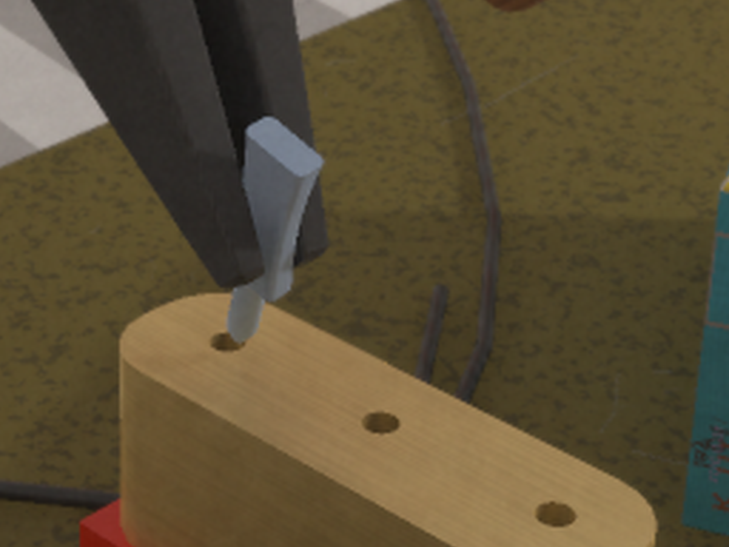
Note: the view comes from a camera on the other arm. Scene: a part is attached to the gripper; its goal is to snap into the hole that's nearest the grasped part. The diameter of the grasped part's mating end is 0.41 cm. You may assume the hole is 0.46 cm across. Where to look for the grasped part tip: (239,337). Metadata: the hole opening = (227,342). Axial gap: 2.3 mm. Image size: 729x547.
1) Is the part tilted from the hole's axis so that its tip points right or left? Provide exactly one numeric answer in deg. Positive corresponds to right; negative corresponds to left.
-8

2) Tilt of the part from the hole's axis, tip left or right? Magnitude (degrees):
left, 8°

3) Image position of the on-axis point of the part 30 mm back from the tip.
(278,172)

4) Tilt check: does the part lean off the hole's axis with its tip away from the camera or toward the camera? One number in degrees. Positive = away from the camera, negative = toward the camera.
20

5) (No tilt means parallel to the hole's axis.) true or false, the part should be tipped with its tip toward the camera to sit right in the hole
true

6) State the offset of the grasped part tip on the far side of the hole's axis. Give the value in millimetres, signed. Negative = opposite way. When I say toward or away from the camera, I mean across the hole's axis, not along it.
-3

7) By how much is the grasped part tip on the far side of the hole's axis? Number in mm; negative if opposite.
-3

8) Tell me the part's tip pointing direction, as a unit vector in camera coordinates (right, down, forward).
[-0.18, 0.72, 0.67]

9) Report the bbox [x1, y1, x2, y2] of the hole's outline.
[209, 332, 245, 351]

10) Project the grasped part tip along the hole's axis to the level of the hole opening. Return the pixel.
(239,353)

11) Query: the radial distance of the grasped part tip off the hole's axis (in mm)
3 mm
